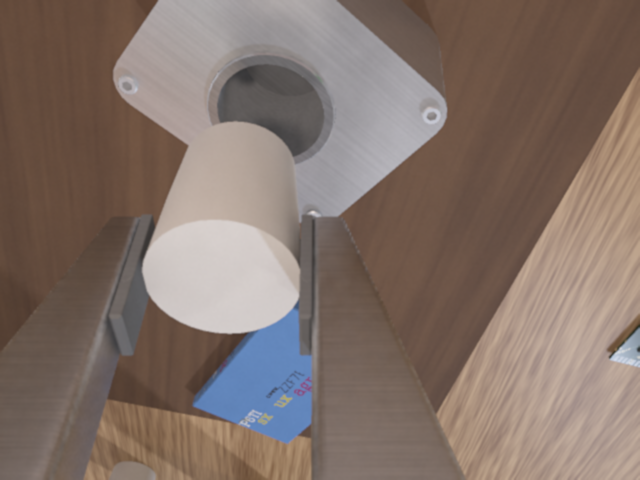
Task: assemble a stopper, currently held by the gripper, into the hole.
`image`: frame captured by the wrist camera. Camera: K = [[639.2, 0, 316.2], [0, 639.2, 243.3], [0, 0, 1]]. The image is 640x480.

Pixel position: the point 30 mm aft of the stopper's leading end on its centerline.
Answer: (226, 255)
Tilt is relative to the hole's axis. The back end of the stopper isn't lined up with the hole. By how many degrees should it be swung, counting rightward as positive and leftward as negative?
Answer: -5°
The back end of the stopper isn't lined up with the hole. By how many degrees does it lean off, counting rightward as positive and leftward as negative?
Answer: +5°
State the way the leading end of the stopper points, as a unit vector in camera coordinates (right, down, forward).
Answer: [0.00, -0.66, 0.75]
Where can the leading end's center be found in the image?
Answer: (240, 170)
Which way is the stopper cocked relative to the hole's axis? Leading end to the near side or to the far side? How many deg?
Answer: Far side, 2 degrees
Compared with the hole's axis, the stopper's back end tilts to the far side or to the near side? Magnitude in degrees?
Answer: Near side, 2 degrees
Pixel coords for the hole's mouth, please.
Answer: (270, 114)
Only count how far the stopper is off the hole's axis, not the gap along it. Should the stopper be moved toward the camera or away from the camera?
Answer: away from the camera
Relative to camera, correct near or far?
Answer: Far
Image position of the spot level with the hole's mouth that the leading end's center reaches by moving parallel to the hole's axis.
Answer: (259, 108)
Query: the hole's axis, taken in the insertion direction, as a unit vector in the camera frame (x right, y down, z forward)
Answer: [0.09, -0.66, 0.74]
